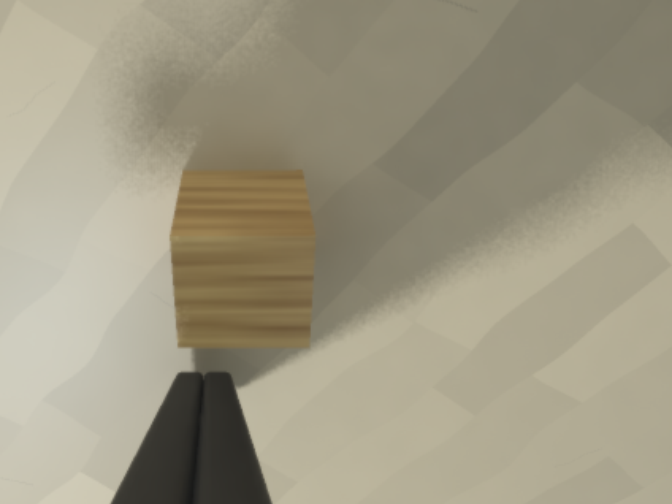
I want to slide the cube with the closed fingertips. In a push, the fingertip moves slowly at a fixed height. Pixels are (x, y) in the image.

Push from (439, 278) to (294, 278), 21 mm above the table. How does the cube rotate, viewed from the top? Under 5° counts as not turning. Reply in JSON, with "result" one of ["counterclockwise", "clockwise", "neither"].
{"result": "neither"}

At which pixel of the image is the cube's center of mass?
(242, 254)

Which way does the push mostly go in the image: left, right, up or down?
left
